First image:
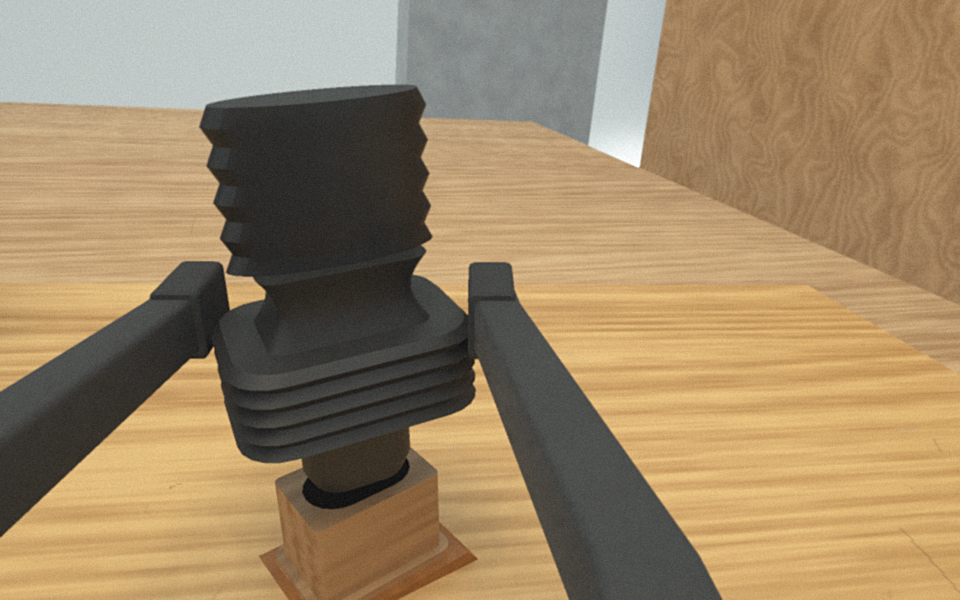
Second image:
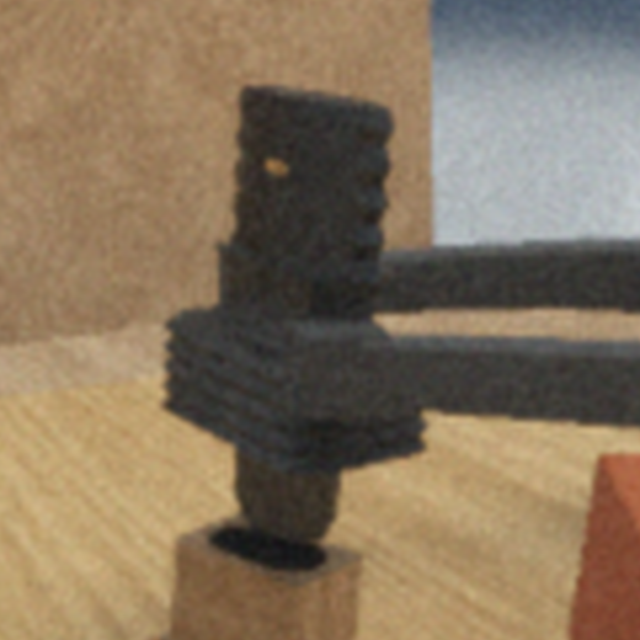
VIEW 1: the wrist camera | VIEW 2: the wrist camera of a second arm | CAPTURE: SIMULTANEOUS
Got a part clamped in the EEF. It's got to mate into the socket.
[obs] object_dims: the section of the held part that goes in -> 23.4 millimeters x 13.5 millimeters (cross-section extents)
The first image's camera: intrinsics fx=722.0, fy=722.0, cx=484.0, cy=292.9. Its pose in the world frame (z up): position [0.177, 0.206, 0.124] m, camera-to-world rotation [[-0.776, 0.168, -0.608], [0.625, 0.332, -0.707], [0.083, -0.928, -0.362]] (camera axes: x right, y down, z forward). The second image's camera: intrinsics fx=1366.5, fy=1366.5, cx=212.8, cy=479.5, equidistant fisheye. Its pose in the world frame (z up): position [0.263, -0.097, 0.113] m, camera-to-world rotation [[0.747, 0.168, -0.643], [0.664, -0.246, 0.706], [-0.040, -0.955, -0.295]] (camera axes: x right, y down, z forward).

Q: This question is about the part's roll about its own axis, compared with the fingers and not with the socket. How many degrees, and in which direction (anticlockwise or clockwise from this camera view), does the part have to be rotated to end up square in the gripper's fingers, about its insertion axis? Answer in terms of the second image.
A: 26°, clockwise
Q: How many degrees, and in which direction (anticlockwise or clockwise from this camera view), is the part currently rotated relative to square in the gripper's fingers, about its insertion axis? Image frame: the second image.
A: 26°, anticlockwise
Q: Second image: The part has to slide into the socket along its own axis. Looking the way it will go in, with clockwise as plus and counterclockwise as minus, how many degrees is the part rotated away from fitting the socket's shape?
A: +12°
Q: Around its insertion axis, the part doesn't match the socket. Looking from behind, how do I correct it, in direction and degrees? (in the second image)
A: Counter-clockwise by 12°
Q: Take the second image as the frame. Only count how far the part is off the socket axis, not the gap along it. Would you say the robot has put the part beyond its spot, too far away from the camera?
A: Yes
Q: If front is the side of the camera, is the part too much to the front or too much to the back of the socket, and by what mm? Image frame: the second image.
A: Too much to the back, 1.8 mm.
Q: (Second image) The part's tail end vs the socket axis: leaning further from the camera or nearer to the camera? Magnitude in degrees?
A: nearer, 1°
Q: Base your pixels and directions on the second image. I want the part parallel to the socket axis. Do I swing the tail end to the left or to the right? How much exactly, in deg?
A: left, 1°
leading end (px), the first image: [359, 469]
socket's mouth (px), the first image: [357, 476]
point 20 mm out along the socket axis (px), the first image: [350, 400]
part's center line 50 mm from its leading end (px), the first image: [335, 256]
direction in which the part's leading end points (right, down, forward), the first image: [0.01, 0.90, 0.43]
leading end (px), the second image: [283, 522]
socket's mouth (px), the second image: [267, 547]
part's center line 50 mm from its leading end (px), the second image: [302, 262]
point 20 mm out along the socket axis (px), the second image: [272, 447]
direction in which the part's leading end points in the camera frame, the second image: [-0.05, 0.93, 0.37]
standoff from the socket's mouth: 4.4 mm
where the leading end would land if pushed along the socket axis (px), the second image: [282, 544]
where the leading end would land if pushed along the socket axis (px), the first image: [360, 485]
